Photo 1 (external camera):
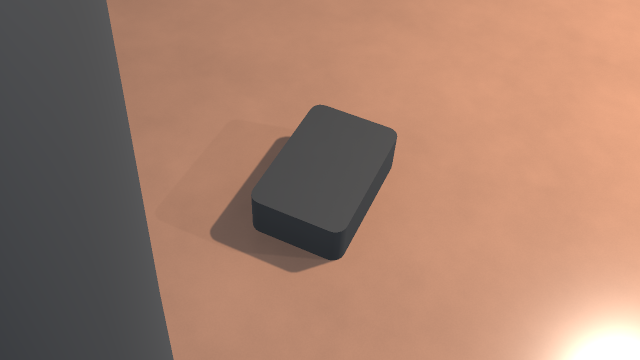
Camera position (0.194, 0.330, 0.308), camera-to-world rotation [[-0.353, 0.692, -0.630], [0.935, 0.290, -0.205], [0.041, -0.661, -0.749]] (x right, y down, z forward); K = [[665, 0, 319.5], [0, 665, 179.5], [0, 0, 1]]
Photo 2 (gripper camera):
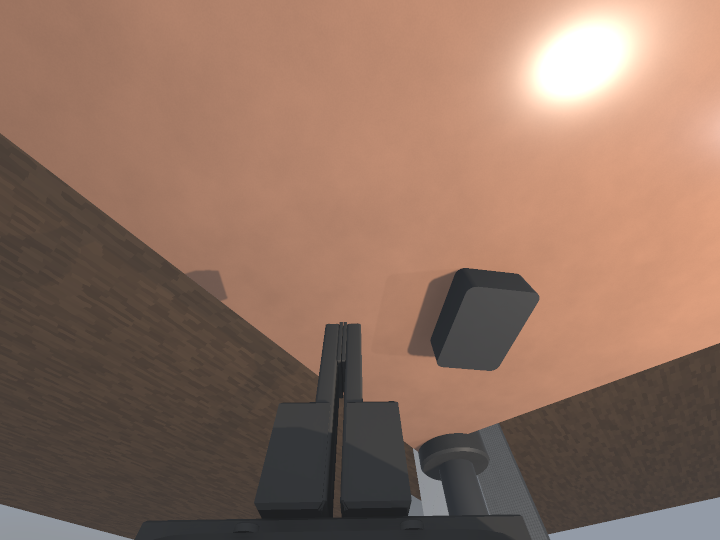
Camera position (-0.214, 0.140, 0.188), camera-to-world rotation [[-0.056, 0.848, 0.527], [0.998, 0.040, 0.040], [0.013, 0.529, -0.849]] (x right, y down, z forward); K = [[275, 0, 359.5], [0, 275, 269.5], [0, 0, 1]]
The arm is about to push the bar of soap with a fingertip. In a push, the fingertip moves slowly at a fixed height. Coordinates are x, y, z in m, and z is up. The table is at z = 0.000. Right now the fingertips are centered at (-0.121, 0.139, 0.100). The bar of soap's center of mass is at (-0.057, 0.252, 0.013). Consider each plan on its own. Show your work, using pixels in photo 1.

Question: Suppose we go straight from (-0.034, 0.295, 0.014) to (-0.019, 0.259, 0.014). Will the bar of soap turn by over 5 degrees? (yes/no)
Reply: Center of mass: (326, 178)
Path: (384, 226) to (314, 227)
Looking along the push, its line passes 0.038 m left of the center of mass.
Pushing on the left turns it clockwise.
Answer: yes

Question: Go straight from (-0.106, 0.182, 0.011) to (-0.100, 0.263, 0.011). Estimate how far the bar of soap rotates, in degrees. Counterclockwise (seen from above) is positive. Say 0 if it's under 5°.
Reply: Center of mass: (326, 178)
Path: (253, 99) to (365, 139)
Looking along the push, its line passes 0.043 m left of the center of mass.
Pushing on the left turns it clockwise.
Answer: -37

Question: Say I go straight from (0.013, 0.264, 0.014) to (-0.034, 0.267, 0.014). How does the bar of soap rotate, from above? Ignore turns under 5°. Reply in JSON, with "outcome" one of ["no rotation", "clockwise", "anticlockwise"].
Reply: Center of mass: (326, 178)
Path: (300, 274) to (337, 212)
Looking along the push, its line passes 0.017 m right of the center of mass.
Pushing on the right turns it counterclockwise.
Answer: {"outcome": "anticlockwise"}
